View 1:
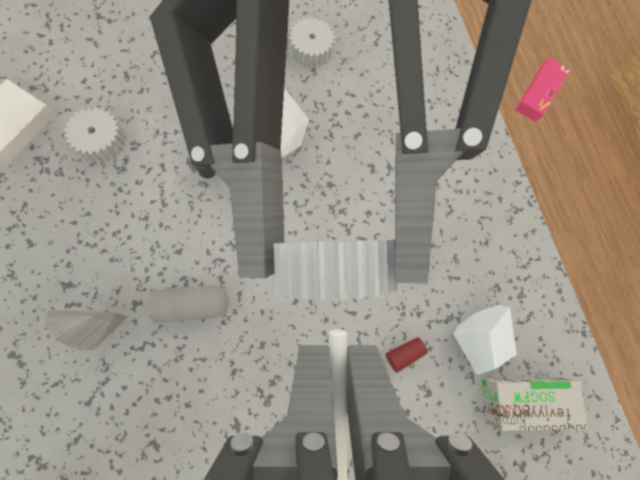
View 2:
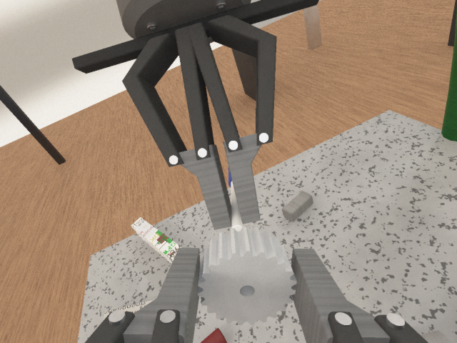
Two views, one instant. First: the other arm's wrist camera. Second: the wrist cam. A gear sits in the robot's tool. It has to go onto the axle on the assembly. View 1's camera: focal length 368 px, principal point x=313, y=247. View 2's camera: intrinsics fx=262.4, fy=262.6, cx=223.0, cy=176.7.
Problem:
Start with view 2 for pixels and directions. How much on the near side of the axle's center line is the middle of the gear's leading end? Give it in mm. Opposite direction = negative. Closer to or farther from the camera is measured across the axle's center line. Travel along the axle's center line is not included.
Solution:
-10.8
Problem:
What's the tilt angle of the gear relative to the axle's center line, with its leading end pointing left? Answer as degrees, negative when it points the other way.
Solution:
2
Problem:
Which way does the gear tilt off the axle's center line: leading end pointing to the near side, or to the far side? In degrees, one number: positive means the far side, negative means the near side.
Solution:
-1
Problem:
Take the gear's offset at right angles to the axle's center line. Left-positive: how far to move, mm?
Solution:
2.1 mm
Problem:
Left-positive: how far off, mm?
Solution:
-2.1 mm
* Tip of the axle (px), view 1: x=338, y=331
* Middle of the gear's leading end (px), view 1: x=335, y=290
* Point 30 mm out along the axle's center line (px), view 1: x=338, y=236
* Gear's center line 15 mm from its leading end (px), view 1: x=334, y=246
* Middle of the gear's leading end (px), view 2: x=243, y=263
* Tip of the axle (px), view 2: x=237, y=230
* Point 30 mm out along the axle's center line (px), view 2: x=239, y=274
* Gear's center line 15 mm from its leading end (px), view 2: x=246, y=287
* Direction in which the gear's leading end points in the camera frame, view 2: [-0.02, -0.40, 0.92]
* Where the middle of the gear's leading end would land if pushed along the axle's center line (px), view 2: x=242, y=247
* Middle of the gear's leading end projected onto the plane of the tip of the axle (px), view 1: x=335, y=323
